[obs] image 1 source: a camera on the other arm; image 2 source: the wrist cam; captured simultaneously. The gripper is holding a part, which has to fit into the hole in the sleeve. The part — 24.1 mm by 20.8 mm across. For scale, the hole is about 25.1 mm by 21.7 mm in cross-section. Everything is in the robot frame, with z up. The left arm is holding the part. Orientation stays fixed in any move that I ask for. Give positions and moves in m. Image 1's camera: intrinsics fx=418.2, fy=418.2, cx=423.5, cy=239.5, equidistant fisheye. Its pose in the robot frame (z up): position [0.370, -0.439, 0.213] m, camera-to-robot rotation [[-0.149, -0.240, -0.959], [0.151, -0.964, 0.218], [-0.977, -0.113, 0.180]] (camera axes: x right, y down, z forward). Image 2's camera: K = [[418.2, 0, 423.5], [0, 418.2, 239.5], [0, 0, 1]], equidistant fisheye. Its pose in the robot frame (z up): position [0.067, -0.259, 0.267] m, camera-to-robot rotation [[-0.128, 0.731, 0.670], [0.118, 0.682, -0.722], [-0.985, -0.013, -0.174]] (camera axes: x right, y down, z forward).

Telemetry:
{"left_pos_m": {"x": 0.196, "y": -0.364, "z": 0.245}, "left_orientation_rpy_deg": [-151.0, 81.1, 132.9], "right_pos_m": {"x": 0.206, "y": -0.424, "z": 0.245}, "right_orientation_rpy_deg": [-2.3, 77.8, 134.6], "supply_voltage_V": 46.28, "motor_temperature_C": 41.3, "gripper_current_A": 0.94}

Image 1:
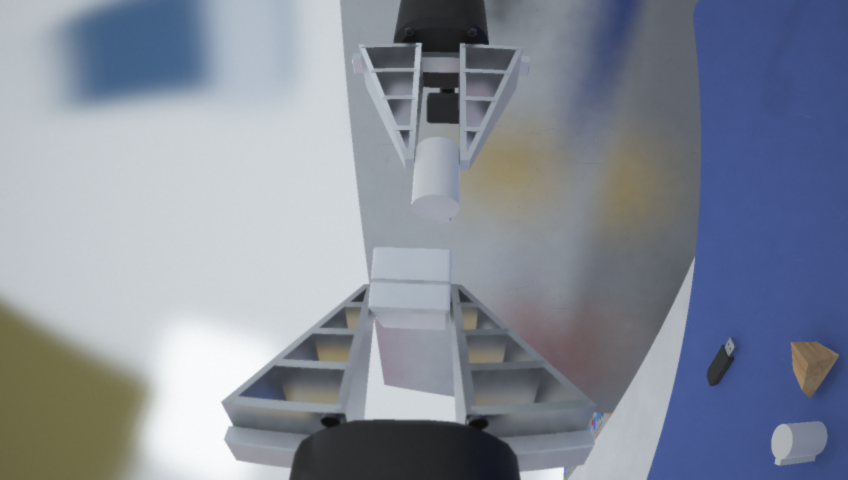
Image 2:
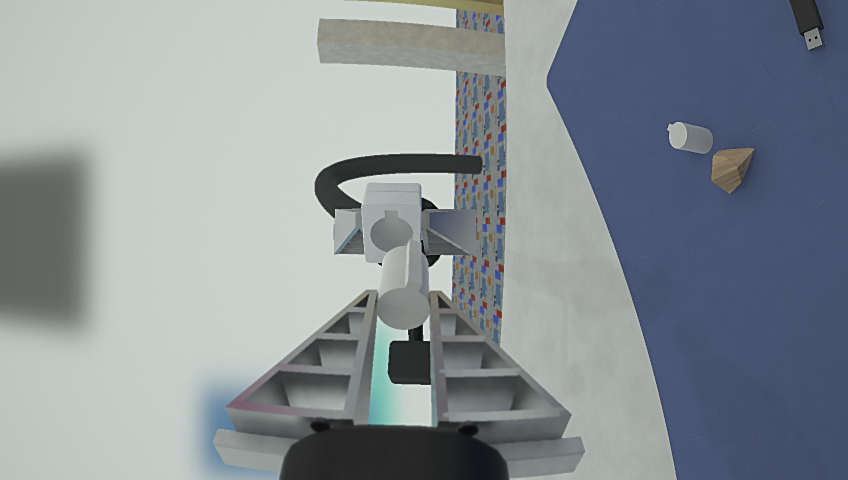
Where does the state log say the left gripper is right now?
{"x": 0.196, "y": -0.364, "z": 0.245}

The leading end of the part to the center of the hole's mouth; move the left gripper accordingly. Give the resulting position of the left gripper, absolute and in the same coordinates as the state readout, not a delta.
{"x": 0.201, "y": -0.390, "z": 0.249}

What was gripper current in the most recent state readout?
0.94 A
